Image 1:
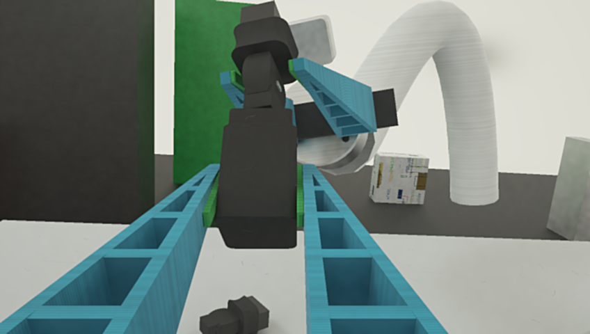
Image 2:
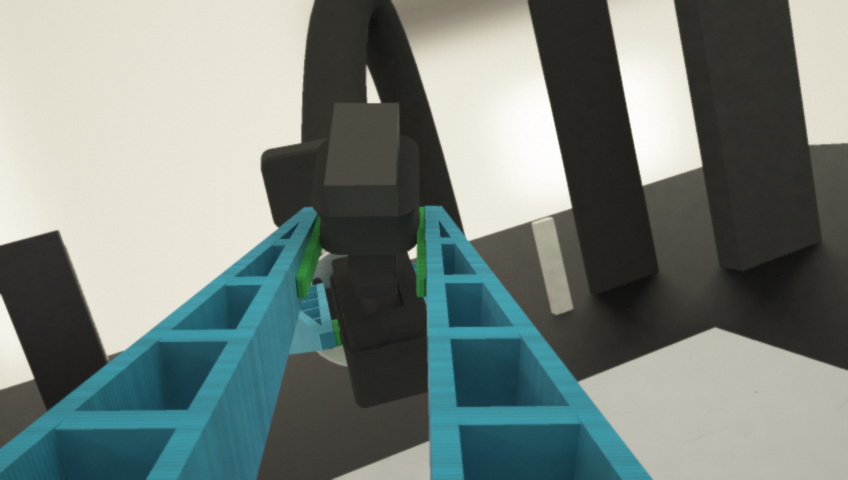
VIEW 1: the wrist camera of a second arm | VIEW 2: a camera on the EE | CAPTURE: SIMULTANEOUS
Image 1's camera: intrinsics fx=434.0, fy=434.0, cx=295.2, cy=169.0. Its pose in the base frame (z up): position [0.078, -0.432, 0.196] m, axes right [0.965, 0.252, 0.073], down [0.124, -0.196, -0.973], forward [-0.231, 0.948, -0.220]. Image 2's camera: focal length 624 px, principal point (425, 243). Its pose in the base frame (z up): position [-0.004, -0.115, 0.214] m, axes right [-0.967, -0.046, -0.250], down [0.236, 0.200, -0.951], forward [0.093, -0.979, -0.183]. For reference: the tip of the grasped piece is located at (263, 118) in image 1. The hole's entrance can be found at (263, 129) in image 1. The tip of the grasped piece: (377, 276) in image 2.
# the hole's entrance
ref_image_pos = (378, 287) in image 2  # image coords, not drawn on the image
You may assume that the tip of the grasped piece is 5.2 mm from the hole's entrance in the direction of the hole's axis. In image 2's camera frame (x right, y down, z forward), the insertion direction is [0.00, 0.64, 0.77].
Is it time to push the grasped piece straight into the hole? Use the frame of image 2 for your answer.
No. Turn the grasped piece 15° counterclockwise, as seen from its tail end. Then guide it straight in.
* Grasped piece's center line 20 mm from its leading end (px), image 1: (265, 77)
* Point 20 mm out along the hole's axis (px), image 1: (265, 87)
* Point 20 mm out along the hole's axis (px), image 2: (373, 241)
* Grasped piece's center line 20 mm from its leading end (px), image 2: (372, 227)
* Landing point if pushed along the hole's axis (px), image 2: (378, 287)
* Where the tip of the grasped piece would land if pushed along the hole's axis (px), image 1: (263, 129)
